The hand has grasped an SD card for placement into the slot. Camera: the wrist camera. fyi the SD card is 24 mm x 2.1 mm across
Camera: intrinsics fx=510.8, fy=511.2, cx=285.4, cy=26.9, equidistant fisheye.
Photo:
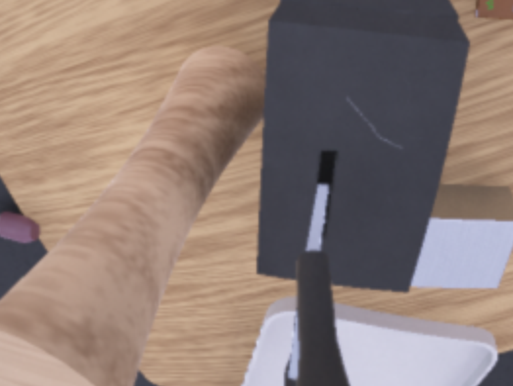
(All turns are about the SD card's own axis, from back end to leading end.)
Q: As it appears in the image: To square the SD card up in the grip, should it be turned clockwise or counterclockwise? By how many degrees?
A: 0 degrees
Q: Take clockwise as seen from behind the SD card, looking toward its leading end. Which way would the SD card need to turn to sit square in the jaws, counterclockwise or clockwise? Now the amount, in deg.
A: 0 degrees
